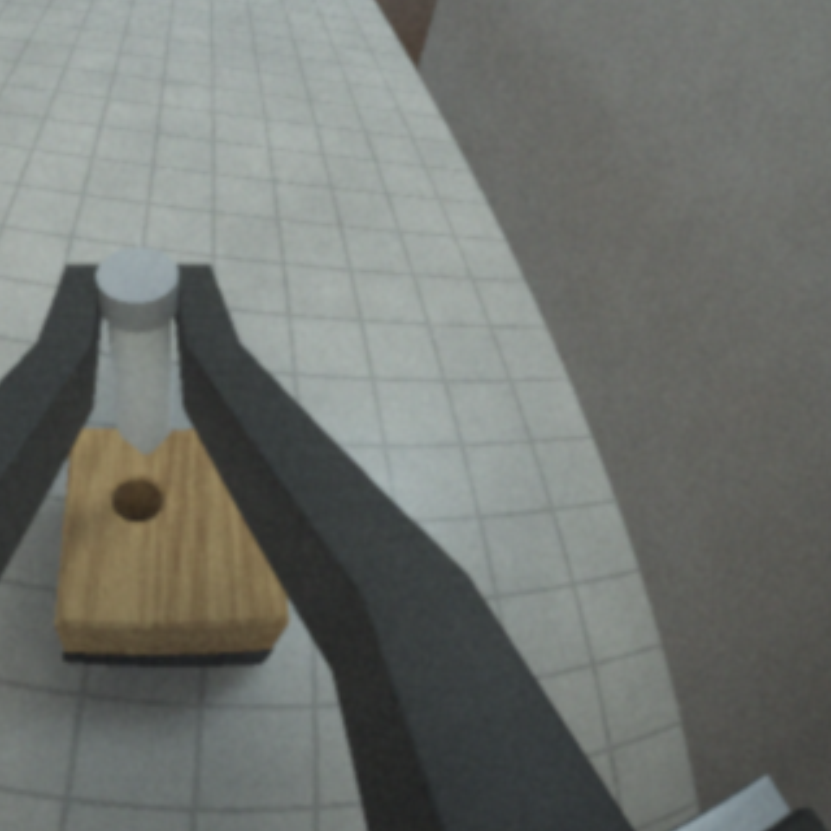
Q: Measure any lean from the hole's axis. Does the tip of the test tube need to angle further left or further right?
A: Further left

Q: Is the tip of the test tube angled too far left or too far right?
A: Too far right

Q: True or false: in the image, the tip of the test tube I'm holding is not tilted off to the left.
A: True

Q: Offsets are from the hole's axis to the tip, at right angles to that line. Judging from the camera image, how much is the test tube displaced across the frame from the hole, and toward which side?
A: 2.2 mm toward the right

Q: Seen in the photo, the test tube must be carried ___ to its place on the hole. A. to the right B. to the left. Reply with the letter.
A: B

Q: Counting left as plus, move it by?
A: 2.2 mm

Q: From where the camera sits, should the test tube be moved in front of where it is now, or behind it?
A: in front
